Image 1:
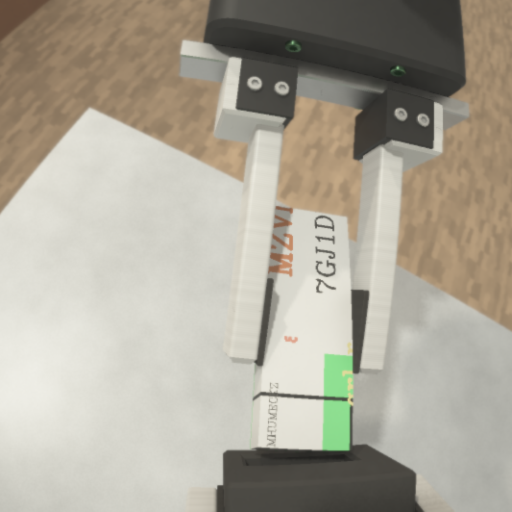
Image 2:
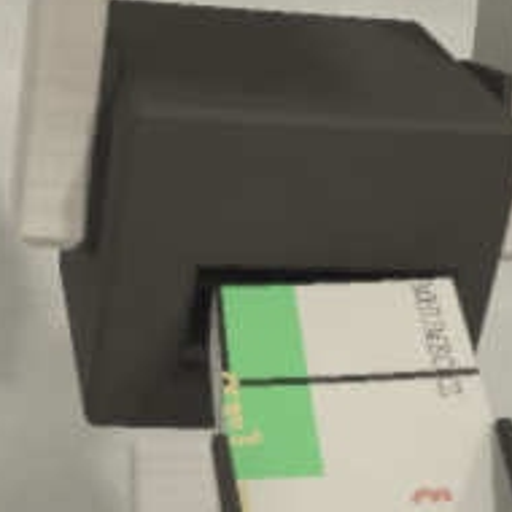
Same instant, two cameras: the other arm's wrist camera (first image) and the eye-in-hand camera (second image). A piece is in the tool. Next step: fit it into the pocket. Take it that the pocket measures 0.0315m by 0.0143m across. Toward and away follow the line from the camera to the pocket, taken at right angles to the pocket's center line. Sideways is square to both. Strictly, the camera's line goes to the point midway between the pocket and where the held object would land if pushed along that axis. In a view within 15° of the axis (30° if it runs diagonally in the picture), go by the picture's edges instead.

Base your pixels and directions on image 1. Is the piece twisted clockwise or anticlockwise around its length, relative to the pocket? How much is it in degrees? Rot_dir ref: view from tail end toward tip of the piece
7.7° anticlockwise
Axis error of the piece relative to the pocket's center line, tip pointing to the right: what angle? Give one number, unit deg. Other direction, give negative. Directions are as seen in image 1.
-1.9
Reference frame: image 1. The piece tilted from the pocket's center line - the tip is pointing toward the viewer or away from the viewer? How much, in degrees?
15.2° toward
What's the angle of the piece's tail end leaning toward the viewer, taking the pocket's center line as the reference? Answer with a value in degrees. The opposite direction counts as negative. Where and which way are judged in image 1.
-15.2
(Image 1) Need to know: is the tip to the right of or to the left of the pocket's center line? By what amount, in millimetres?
0.5 mm right
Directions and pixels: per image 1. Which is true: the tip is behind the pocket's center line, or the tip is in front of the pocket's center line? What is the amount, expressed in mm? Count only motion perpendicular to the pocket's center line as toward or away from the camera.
3.1 mm in front
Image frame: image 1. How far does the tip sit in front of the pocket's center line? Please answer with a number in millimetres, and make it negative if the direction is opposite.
3.1
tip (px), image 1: (300, 450)
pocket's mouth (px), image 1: (299, 457)
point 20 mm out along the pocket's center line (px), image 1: (299, 392)
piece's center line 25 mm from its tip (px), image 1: (303, 368)
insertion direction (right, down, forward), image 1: [0.00, 0.98, -0.21]
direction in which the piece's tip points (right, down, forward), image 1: [-0.08, 0.89, -0.45]
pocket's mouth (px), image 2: (318, 326)
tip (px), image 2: (329, 316)
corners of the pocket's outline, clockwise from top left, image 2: (199, 272), (451, 276), (426, 374), (182, 373)
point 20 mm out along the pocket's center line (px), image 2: (363, 417)
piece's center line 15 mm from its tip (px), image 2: (346, 409)
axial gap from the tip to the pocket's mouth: 2.9 mm
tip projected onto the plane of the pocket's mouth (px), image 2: (323, 304)
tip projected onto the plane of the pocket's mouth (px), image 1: (300, 460)
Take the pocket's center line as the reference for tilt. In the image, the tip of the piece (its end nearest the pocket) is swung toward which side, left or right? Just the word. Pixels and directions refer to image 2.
right
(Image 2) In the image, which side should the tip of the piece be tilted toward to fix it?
Left
